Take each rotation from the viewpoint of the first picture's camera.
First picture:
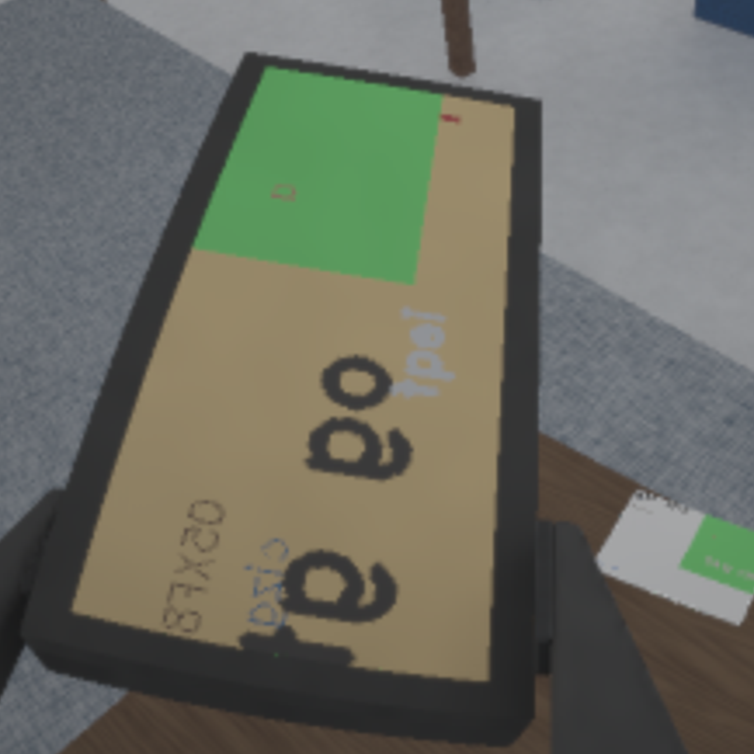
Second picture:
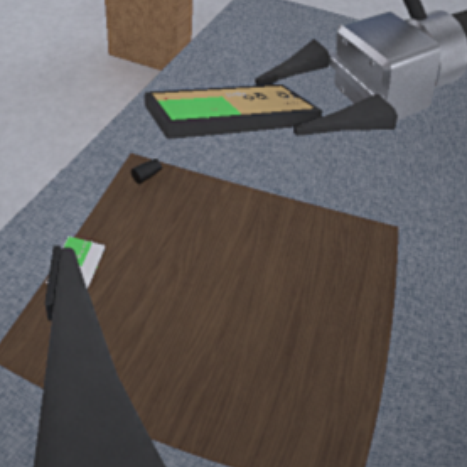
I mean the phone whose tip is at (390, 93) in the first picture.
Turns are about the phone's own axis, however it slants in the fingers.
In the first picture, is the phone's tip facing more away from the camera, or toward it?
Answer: away
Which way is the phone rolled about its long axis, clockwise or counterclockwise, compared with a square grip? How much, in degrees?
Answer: 12 deg clockwise
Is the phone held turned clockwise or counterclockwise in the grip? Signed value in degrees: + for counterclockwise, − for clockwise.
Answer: -12
